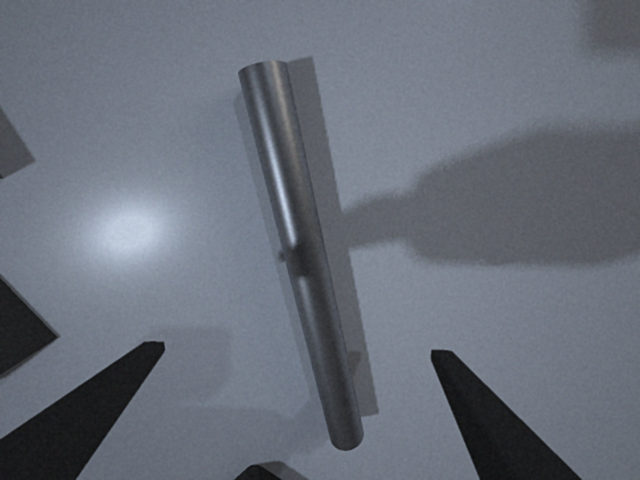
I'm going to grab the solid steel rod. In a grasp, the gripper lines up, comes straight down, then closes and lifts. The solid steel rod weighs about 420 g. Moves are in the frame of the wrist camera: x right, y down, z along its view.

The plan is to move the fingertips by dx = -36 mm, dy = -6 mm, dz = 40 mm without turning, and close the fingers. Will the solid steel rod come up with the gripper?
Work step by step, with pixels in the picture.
Open fingertips: (132, 303) and (323, 308)
Their height above the table: 13 mm
Way in: a finger hits the solid steel rod at (323, 318).
Answer: No

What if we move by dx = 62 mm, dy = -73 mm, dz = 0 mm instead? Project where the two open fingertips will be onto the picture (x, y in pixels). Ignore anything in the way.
(342, 138) and (612, 141)

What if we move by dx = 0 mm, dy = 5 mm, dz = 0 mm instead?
(164, 359) and (430, 367)
